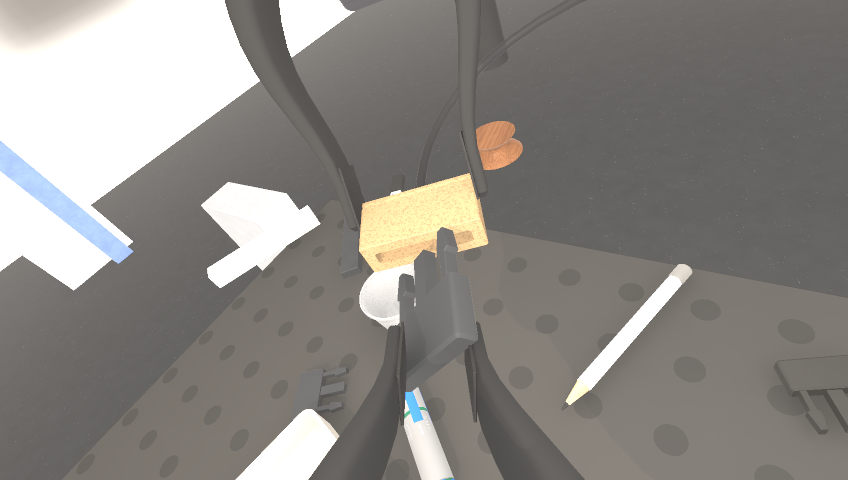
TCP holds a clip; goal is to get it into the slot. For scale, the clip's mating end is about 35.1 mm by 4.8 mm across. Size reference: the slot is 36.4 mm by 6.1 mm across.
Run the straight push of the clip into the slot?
No. Roll the clip 42° clockwise, as seen from its tail end. Then guide it straight in.

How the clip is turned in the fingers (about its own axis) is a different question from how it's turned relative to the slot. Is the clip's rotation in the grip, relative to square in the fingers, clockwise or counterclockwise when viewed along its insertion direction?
Clockwise

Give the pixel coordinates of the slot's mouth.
[423, 247]

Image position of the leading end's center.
[424, 255]

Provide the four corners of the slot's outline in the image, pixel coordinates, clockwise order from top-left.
[374, 254], [470, 229], [474, 240], [380, 264]

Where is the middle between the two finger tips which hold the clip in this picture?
[434, 341]

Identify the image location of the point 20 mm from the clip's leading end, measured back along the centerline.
[427, 303]

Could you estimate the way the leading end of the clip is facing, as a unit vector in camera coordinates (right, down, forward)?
[-0.06, -0.74, 0.67]

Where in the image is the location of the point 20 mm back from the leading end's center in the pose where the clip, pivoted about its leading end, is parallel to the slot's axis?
[427, 303]

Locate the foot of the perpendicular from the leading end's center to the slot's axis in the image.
[424, 255]

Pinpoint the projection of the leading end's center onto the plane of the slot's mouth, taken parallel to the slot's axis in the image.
[423, 247]
